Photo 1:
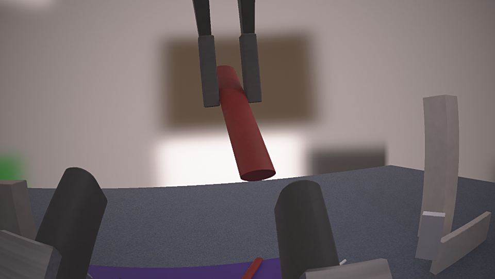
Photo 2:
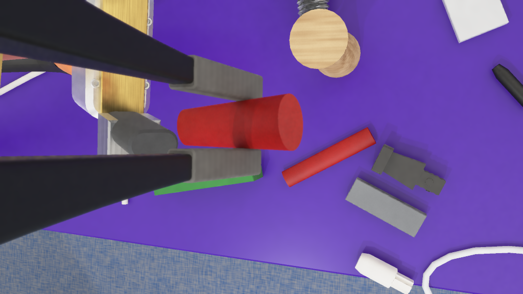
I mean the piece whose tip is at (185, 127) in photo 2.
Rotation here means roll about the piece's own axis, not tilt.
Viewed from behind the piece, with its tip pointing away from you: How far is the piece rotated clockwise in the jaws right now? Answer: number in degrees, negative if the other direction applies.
-6
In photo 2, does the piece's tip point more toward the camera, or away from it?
Away
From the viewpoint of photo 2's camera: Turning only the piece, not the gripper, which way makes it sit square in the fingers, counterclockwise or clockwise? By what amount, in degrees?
Clockwise, 6°
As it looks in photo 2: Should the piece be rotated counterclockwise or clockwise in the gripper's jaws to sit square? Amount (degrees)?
Clockwise, 6°
